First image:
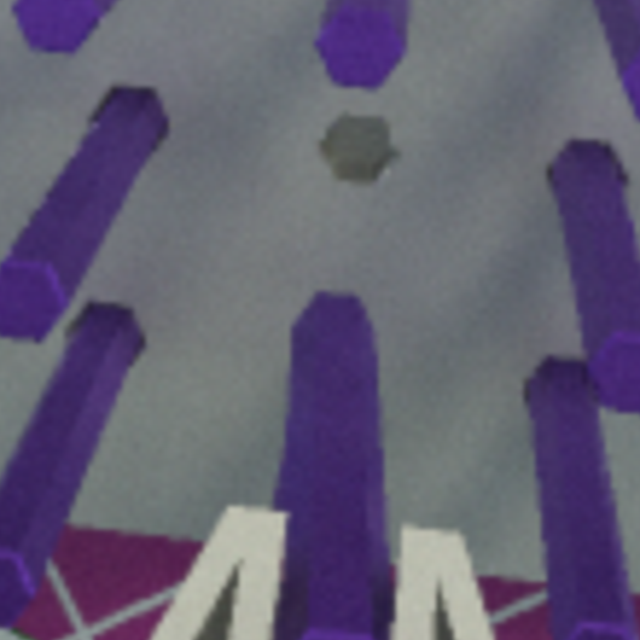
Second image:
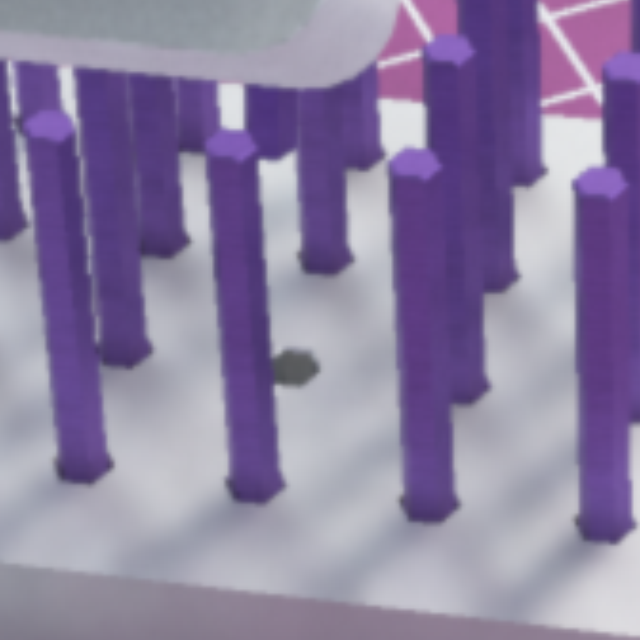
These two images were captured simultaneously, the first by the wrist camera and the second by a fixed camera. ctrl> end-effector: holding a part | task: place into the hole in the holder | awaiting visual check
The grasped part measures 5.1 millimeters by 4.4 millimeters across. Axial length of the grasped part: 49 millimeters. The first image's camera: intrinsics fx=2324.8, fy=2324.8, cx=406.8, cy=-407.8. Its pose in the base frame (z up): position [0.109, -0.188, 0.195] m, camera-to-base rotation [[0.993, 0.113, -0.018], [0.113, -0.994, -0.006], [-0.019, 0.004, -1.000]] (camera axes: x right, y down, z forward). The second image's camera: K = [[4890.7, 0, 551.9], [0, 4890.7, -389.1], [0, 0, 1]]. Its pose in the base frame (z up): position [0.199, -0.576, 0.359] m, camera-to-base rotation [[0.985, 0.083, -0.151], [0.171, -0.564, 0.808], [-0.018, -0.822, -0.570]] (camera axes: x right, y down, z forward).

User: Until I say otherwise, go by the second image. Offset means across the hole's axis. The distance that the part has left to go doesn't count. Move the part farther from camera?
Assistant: Yes
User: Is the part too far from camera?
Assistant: No
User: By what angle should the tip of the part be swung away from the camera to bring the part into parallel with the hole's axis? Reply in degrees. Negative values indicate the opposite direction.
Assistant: 1
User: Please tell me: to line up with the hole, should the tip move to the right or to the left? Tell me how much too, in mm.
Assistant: 1 mm right
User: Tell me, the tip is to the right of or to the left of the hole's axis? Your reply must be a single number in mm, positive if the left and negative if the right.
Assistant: 1
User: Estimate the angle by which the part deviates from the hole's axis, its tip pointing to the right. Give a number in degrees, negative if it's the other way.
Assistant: -3
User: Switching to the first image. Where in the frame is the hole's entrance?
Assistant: [358, 150]
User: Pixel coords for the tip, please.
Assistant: [333, 328]
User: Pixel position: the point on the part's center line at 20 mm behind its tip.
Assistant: [333, 440]
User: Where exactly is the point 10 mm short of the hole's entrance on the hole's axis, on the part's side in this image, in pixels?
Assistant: [352, 185]
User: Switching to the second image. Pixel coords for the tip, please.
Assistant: [269, 148]
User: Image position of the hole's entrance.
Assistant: [291, 366]
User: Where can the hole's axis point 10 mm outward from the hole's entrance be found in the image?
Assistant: [286, 291]
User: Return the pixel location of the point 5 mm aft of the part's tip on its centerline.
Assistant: [270, 107]
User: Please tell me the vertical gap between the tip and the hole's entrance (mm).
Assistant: 31
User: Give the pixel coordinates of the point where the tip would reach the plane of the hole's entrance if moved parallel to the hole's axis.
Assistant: [286, 389]
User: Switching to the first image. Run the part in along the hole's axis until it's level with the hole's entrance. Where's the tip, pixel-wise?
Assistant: [355, 193]
